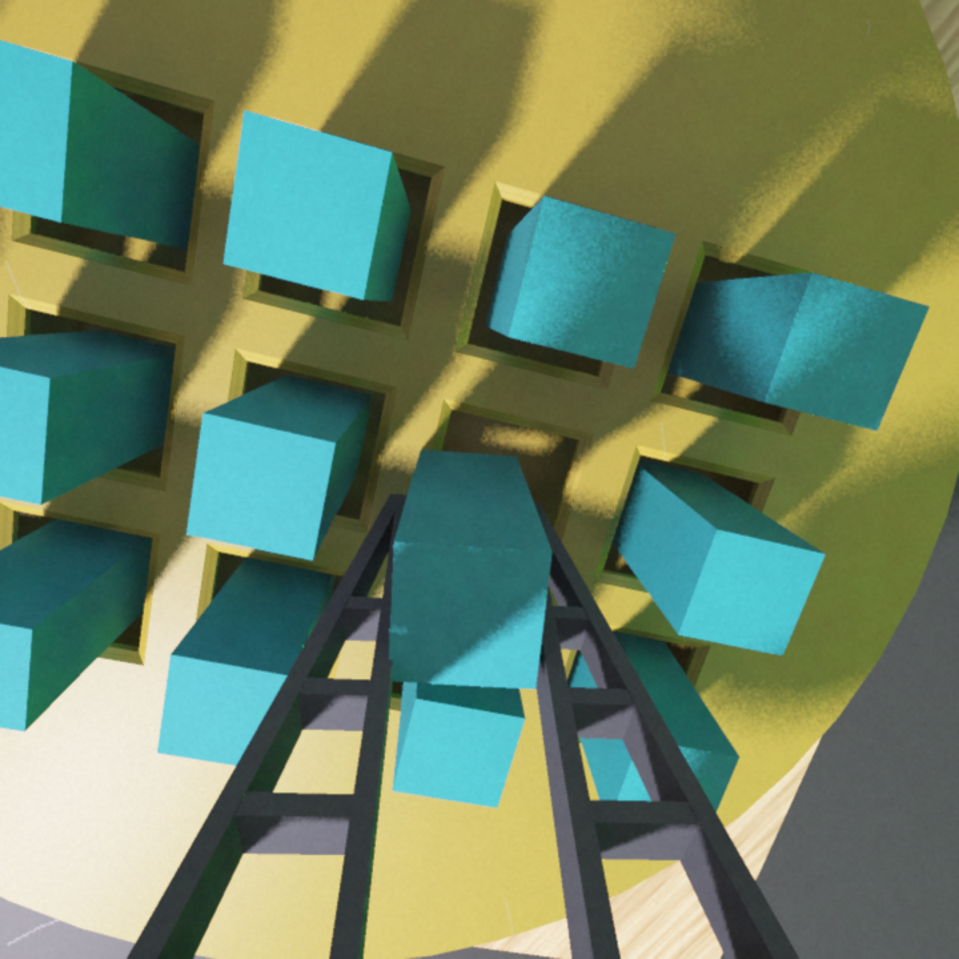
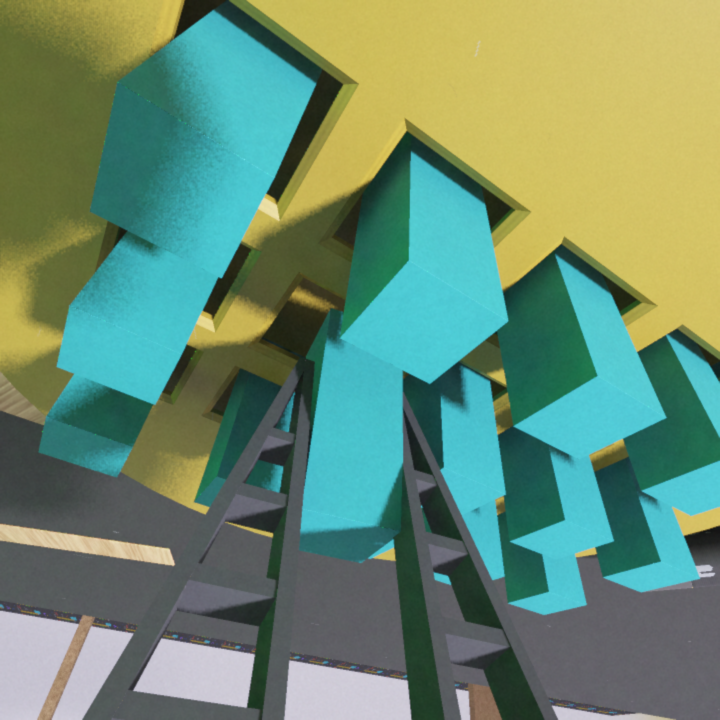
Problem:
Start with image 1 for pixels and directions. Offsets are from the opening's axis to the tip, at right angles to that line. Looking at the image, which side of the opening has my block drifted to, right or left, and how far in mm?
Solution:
Left, 5.9 mm
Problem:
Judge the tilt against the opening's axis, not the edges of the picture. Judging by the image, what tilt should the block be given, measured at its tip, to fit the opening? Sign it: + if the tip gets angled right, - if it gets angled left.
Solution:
-2°
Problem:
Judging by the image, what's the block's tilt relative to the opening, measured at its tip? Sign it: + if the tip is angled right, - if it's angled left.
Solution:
2°
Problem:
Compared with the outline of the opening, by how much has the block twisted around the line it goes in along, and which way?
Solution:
Anticlockwise, 9°.
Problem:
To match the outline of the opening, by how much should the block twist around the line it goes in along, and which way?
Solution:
Clockwise, 9°.
